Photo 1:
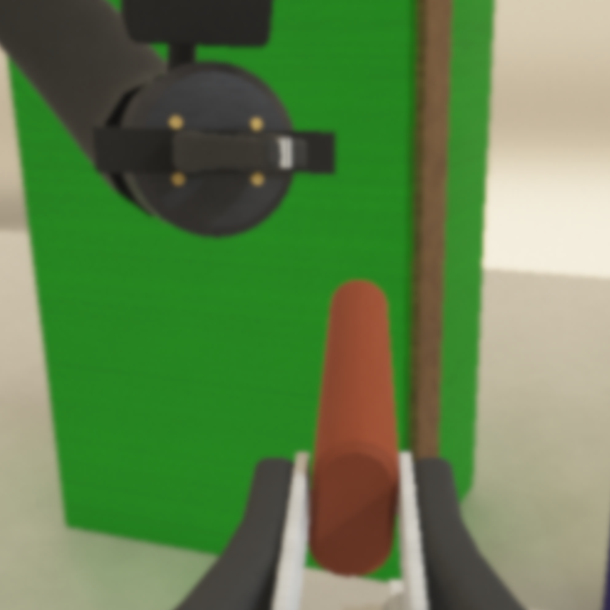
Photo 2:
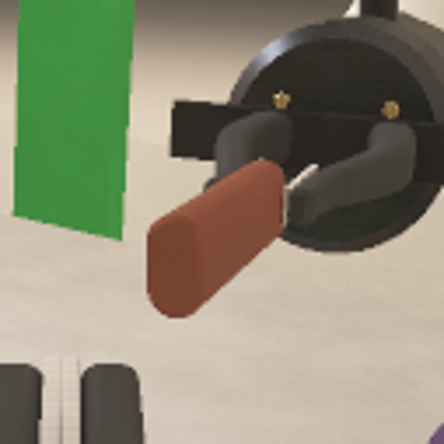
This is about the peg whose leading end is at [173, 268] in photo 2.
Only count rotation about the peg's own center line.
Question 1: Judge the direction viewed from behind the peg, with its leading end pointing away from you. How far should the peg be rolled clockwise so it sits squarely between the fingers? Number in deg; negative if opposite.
-4.9
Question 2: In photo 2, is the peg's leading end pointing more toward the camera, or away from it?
toward
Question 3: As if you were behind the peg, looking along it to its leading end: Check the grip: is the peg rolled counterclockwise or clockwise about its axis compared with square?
clockwise
